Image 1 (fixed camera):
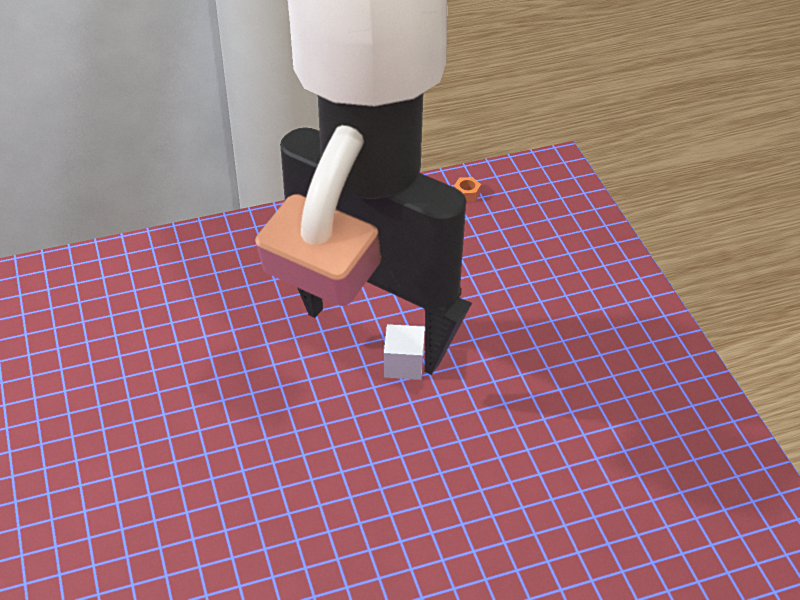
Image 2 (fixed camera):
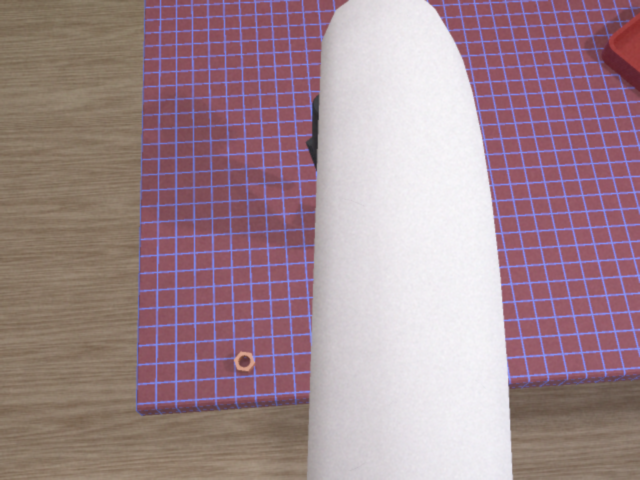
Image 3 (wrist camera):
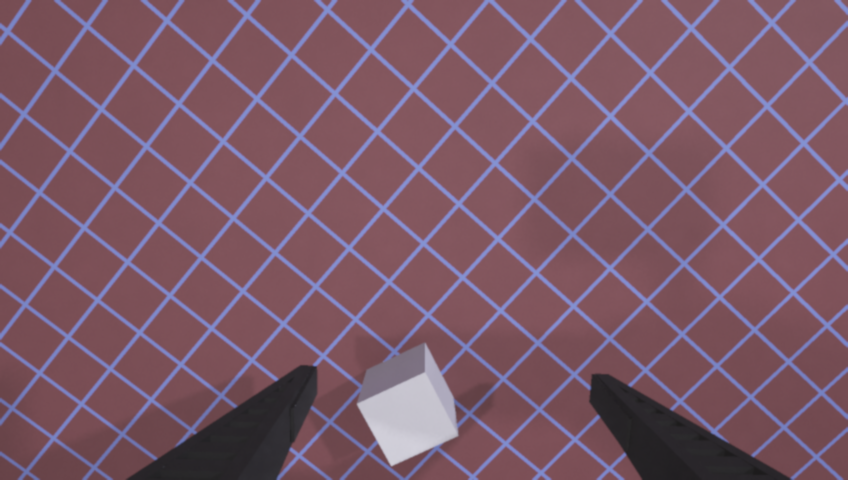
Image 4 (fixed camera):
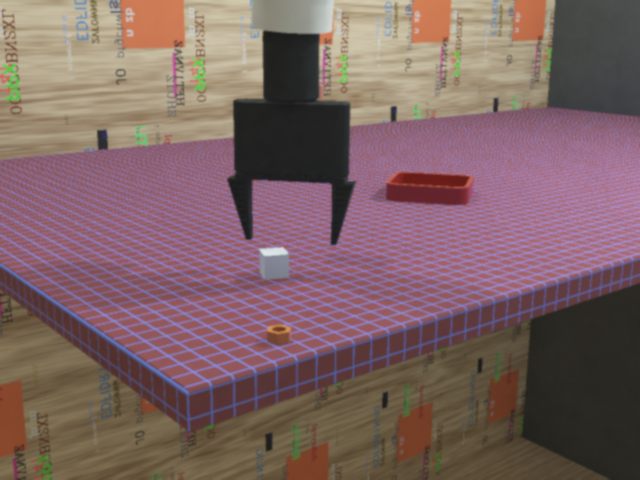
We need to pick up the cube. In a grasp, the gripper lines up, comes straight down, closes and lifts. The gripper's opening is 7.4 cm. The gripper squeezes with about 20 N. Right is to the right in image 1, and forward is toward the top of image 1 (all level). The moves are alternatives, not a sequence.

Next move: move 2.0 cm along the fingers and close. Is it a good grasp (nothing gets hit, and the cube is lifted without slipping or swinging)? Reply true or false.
false

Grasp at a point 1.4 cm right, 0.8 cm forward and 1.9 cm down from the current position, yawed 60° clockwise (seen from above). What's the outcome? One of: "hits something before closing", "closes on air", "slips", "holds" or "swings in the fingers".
holds

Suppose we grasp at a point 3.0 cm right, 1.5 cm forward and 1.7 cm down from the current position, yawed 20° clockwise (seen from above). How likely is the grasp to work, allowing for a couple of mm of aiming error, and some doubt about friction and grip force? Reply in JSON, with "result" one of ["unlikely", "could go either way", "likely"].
{"result": "unlikely"}

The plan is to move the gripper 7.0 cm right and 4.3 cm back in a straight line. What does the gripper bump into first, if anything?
Nothing

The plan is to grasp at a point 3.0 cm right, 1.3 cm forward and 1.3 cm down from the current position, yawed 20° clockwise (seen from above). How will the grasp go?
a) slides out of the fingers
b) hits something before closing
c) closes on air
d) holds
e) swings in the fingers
a

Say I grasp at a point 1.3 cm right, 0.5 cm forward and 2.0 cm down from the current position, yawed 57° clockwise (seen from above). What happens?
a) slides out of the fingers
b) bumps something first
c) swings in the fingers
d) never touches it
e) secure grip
e

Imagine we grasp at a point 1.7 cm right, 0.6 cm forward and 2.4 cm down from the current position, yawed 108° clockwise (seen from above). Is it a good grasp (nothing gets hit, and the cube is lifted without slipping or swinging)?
Yes.

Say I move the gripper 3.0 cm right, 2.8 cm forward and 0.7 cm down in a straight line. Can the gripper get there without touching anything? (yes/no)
yes

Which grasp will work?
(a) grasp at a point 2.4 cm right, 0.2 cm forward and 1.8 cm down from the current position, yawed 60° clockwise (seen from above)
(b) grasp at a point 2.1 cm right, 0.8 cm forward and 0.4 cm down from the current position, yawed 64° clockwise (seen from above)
(a)

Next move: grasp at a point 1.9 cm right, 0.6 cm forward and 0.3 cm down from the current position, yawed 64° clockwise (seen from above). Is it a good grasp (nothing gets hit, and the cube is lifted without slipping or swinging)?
No.
